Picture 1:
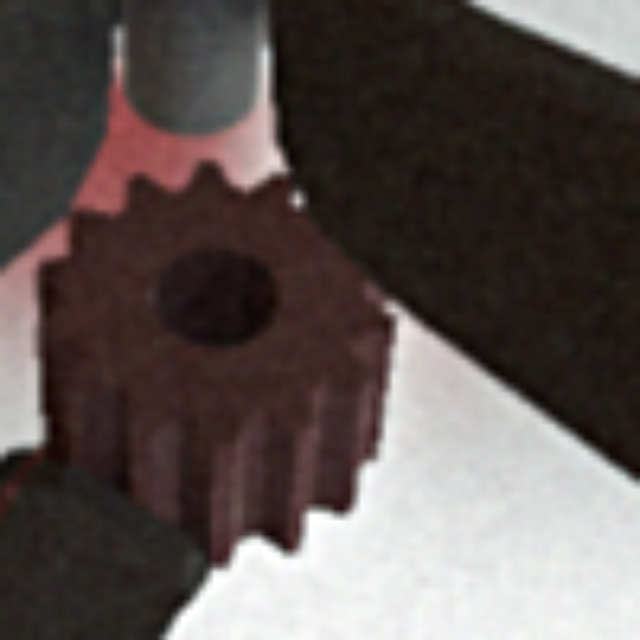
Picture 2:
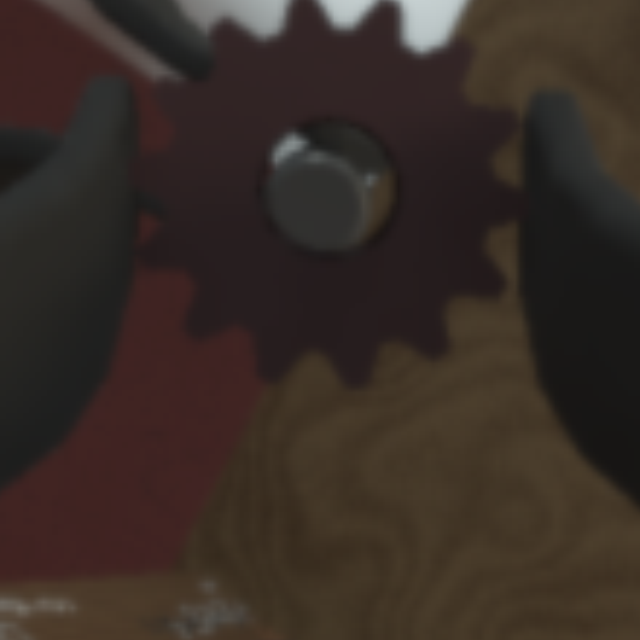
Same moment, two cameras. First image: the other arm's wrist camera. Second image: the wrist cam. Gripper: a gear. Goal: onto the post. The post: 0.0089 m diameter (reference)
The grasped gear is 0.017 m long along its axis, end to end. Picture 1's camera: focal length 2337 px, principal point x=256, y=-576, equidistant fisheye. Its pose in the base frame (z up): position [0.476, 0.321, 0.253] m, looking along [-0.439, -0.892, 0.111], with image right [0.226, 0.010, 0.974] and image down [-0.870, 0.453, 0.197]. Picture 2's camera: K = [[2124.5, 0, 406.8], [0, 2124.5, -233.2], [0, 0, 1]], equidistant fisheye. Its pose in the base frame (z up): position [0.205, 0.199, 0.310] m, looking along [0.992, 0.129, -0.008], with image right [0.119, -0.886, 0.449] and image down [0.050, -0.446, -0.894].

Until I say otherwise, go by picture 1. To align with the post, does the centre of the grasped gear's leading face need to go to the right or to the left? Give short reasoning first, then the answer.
Leading end at x=216, y=296, post at x=191, y=93
Gap along the axis ≈ 21.6 mm
Pushed straight on, it lands at x=224, y=93
Its miss has a component of 32.7 px to the right
Scale that way ≈ 15.7 px/mm
Offset = 32.7 / 15.7 = 2.1 mm
Answer: left
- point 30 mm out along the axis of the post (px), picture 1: x=184, y=365
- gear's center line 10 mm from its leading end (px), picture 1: x=213, y=377
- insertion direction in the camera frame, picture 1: [0.03, -0.85, -0.52]
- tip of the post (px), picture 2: x=315, y=206
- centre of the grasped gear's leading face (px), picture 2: x=329, y=187
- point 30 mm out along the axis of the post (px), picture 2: x=313, y=214
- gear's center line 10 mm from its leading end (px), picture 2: x=329, y=188
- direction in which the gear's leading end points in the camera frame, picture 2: [-0.04, 0.19, 0.98]
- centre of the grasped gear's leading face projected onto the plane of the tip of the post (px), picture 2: x=329, y=184
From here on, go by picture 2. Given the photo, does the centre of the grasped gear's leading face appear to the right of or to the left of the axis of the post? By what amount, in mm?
1.1 mm right
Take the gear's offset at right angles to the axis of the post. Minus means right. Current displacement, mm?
-1.1 mm
